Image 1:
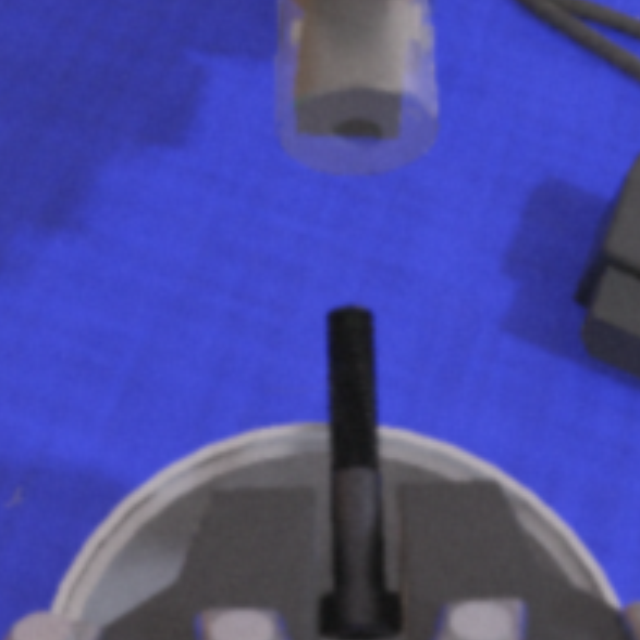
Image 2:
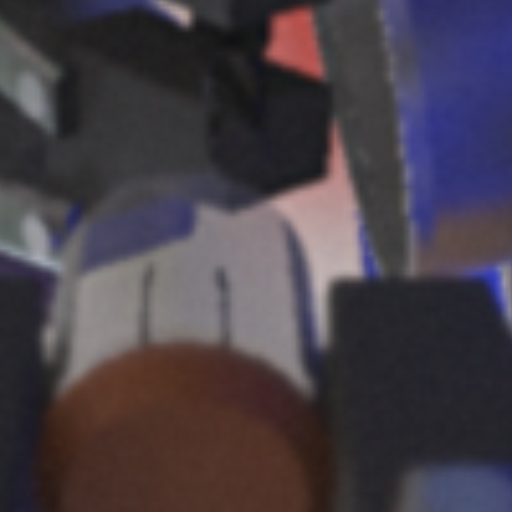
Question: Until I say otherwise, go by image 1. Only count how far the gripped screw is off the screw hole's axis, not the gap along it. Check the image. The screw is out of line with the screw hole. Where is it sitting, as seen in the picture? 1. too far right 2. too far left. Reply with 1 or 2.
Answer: 2

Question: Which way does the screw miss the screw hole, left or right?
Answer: left

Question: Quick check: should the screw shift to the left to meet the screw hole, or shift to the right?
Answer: It should shift to the right.

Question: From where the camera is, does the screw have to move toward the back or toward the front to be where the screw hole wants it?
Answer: front

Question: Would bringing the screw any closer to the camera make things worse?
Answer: No

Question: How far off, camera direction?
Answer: 4.1 mm too far from the camera.
